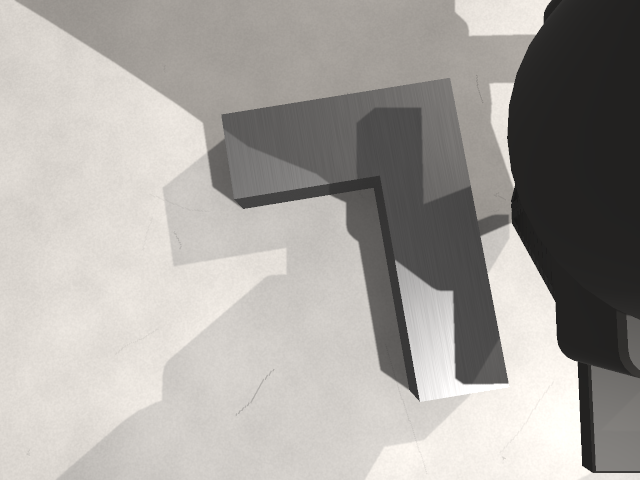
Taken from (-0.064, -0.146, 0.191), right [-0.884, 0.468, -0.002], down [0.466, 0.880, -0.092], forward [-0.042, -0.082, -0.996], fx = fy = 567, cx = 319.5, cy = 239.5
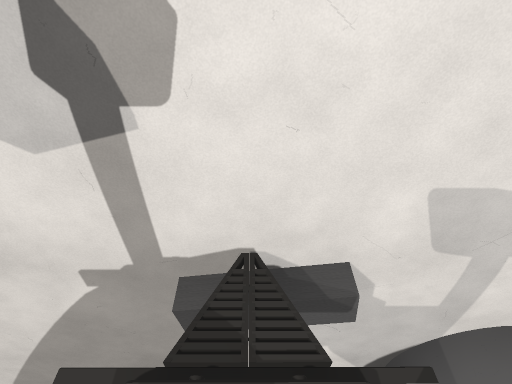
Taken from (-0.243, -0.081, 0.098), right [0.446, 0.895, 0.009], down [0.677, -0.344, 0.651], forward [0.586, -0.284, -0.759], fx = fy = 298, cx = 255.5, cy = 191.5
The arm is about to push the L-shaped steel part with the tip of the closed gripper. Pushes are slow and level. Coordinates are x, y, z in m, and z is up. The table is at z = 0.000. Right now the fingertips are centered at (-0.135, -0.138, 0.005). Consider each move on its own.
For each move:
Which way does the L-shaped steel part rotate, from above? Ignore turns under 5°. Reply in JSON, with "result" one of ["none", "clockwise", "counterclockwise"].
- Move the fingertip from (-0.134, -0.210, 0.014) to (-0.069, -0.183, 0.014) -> {"result": "counterclockwise"}
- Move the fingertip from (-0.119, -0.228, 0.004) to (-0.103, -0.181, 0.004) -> {"result": "none"}
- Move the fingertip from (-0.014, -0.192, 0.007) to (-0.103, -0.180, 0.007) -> {"result": "clockwise"}
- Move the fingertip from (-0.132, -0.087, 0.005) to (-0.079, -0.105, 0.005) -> {"result": "clockwise"}
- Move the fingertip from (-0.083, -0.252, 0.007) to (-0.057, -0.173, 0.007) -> {"result": "counterclockwise"}
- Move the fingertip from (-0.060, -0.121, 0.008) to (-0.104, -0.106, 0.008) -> {"result": "counterclockwise"}
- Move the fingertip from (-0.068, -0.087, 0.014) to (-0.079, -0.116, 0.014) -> {"result": "none"}
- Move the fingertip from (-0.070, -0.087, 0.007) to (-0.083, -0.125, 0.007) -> {"result": "none"}
